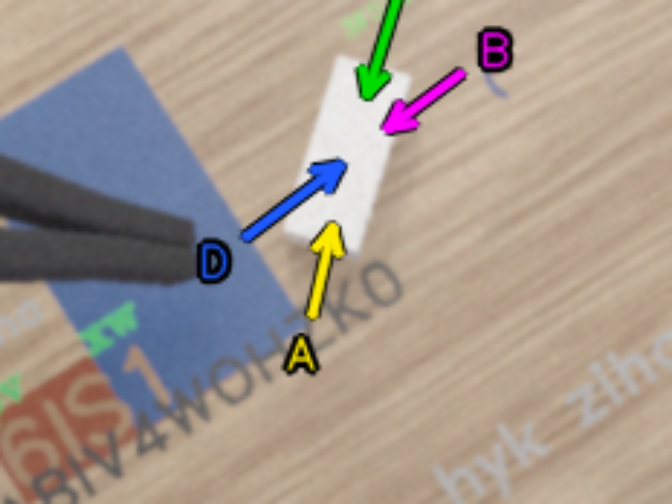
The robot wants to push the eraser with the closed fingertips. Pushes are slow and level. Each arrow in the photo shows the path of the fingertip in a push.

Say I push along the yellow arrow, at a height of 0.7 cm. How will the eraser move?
It slides along with almost no turn.
